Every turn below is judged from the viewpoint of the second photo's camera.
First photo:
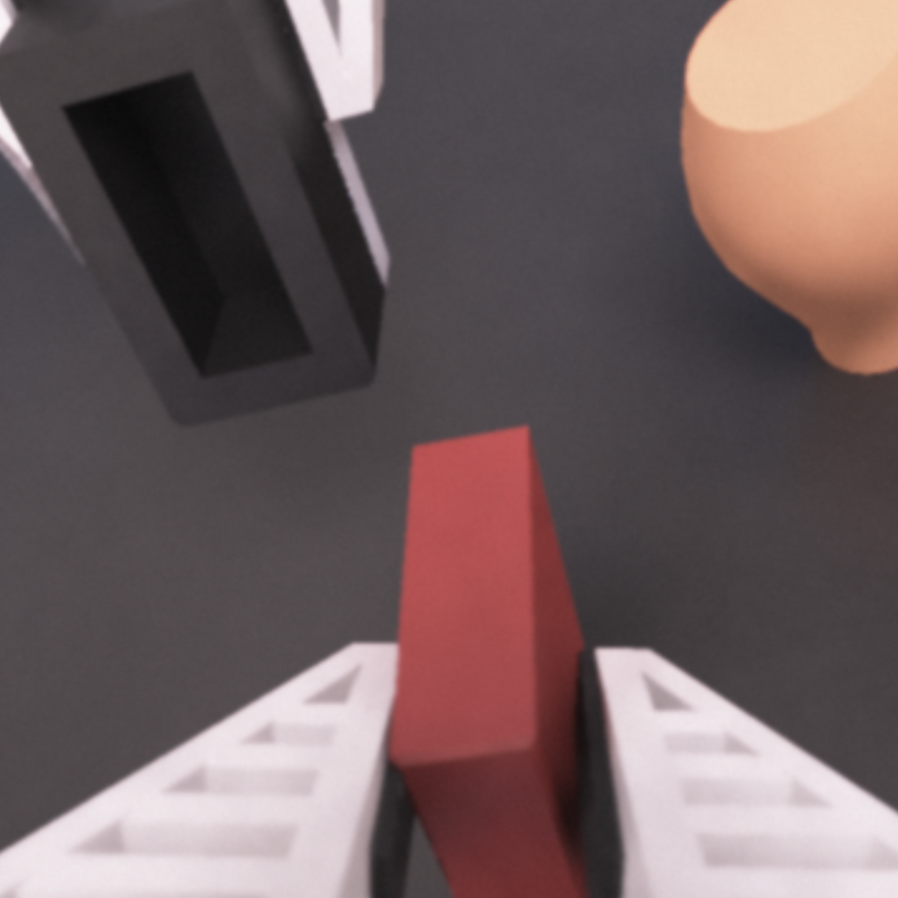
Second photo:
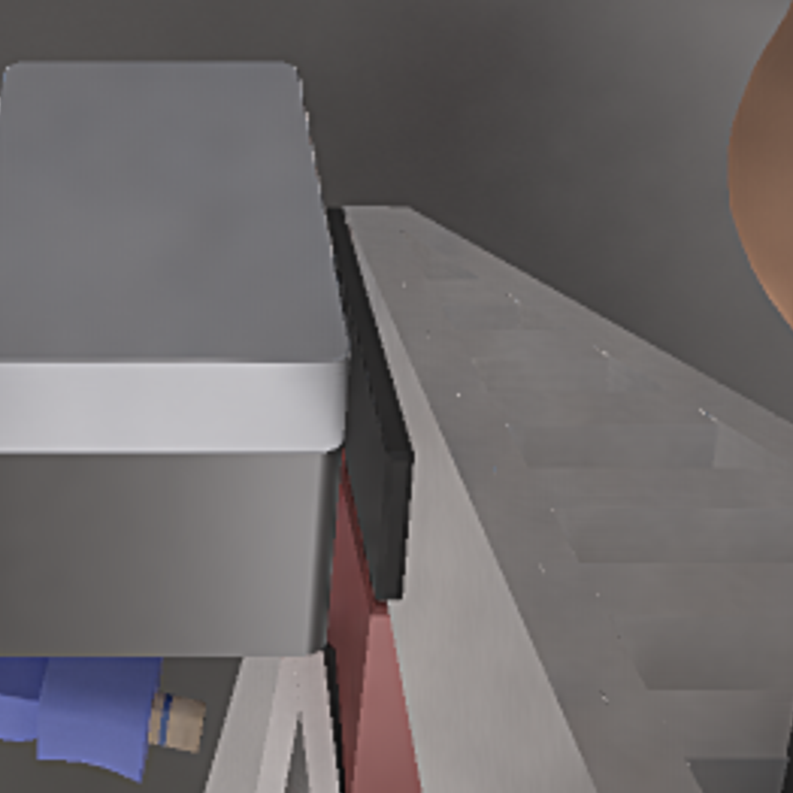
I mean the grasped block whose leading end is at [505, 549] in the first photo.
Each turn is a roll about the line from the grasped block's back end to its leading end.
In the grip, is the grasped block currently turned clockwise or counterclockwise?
Clockwise
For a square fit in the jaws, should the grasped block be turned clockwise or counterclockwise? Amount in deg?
13° counterclockwise
